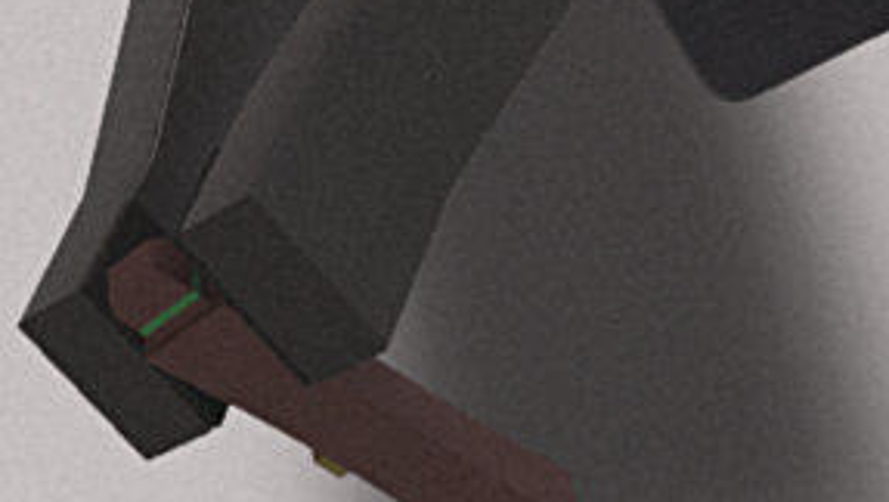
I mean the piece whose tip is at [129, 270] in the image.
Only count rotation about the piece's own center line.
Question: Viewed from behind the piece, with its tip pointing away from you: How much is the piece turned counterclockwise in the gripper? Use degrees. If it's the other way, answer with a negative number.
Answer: -9.0
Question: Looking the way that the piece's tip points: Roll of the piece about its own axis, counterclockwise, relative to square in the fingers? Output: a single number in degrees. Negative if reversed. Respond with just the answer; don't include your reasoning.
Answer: -9.0
